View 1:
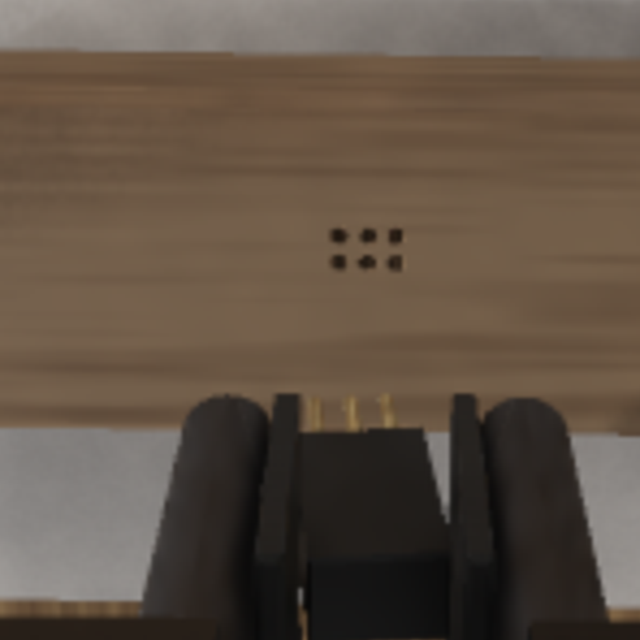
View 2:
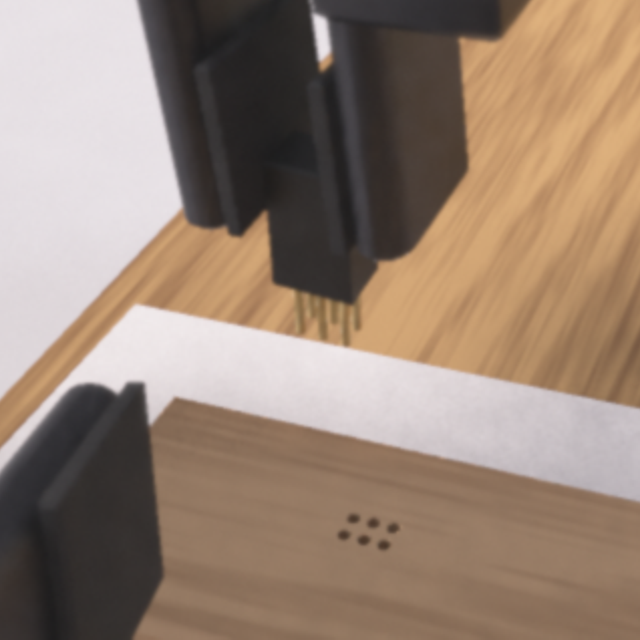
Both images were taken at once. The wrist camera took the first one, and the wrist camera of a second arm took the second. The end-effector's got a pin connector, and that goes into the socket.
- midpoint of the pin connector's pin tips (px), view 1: (350, 417)
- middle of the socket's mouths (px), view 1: (367, 250)
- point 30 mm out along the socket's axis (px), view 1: (363, 414)
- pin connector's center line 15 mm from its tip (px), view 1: (369, 534)
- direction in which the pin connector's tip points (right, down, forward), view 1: [-0.10, -0.31, 0.95]
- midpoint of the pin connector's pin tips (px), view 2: (329, 329)
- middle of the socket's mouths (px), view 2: (369, 530)
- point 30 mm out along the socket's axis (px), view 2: (337, 334)
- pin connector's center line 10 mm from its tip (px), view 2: (325, 254)
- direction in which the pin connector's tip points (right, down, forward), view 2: [-0.07, 0.82, 0.57]
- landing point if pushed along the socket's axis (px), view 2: (361, 529)
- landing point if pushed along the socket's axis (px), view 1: (356, 249)

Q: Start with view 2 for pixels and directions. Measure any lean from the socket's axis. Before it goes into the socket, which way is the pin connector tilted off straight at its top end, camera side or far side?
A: Camera side

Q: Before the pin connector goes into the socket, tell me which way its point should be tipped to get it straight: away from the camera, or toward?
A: Toward

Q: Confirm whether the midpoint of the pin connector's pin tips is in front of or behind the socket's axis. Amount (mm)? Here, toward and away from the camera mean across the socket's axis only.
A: 0.5 mm behind

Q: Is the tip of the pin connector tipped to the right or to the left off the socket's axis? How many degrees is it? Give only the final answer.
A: 5 deg left

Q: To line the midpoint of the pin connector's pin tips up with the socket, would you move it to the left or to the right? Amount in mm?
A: 0.8 mm right
